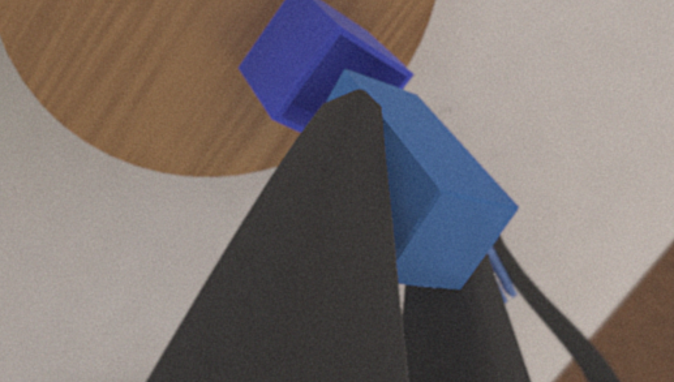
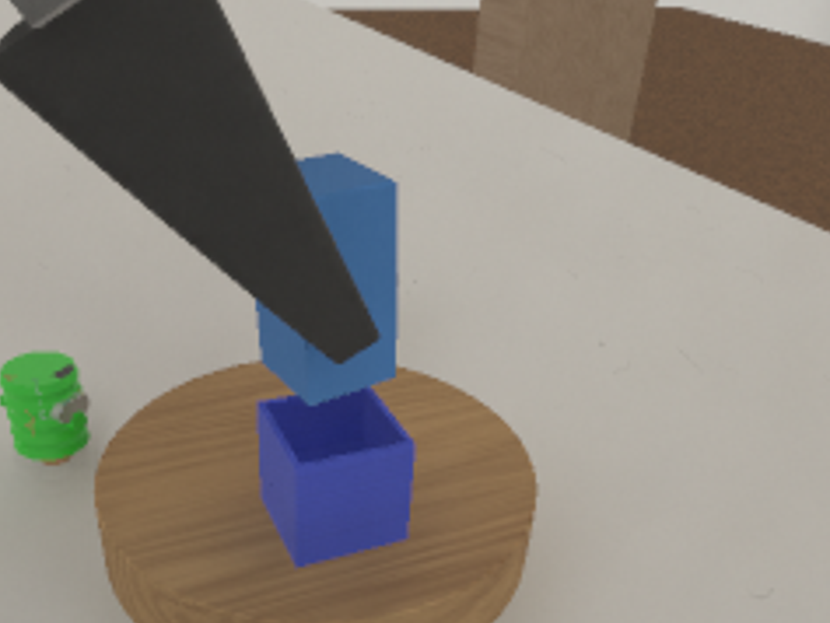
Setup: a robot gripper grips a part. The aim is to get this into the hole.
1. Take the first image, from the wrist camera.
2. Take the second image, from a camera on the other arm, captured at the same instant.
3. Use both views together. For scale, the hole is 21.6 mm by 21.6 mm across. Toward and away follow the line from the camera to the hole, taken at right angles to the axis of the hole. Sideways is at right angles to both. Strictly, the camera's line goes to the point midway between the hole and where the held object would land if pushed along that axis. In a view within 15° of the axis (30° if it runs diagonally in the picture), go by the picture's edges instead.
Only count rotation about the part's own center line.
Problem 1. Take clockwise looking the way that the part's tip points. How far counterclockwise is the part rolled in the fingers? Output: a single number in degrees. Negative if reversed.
21

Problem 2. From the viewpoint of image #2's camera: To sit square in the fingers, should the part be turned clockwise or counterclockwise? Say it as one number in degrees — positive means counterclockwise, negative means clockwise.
-21

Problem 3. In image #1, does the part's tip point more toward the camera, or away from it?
Away
